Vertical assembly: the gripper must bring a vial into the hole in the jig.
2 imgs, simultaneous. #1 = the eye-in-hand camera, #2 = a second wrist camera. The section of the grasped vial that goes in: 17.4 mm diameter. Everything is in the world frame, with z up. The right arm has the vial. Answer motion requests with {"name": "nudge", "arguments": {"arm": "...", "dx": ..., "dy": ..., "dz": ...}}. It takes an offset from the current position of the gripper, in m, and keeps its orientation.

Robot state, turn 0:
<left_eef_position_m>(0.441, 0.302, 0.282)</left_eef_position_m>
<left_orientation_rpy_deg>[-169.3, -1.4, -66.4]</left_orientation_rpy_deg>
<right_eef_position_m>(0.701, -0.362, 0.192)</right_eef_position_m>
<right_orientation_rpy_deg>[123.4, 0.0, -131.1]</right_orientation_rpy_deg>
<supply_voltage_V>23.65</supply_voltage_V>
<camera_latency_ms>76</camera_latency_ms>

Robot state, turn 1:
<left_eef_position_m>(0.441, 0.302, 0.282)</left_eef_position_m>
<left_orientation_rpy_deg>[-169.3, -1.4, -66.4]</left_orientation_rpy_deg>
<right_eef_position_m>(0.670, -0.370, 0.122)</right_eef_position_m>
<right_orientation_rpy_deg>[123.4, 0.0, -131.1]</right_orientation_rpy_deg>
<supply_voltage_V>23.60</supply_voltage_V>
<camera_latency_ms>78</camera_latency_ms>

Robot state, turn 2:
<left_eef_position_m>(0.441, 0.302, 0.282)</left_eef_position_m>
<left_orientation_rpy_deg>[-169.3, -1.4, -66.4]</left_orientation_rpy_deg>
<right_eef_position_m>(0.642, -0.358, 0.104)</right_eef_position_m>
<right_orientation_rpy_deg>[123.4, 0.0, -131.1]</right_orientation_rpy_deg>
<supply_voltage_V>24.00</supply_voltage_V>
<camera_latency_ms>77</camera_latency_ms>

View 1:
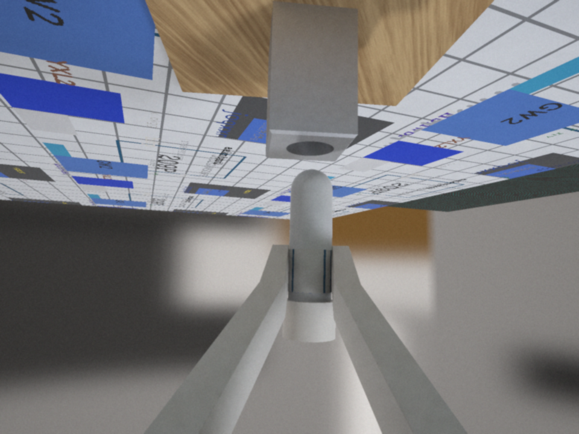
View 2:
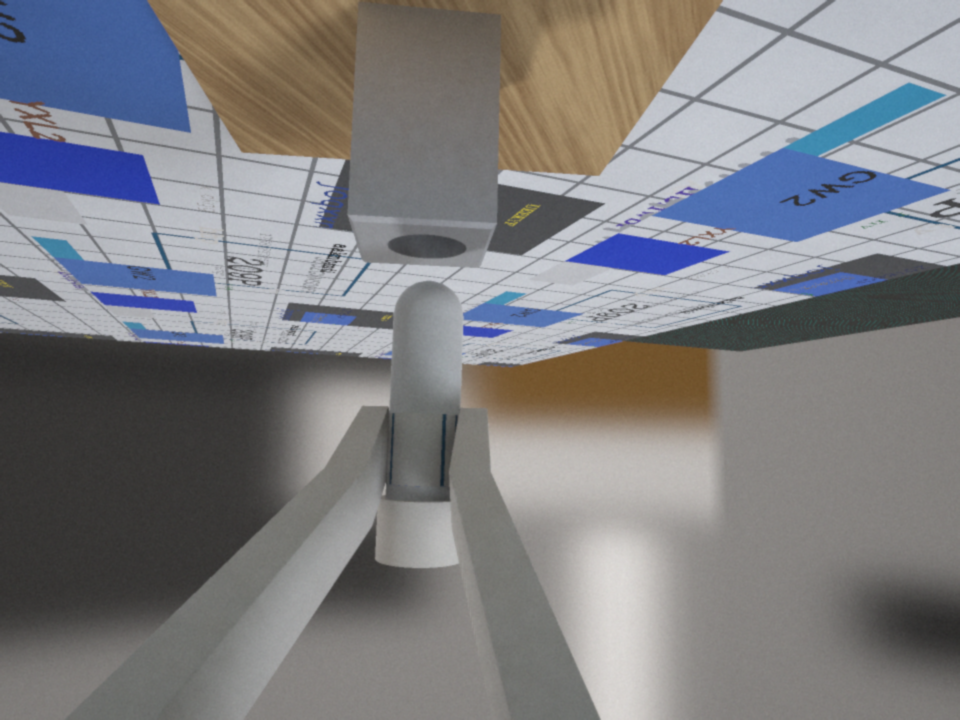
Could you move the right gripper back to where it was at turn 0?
{"name": "nudge", "arguments": {"arm": "right", "dx": 0.059, "dy": -0.004, "dz": 0.088}}
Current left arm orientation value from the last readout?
[-169.3, -1.4, -66.4]
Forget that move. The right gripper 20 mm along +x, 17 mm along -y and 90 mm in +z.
{"name": "nudge", "arguments": {"arm": "right", "dx": 0.020, "dy": -0.017, "dz": 0.090}}
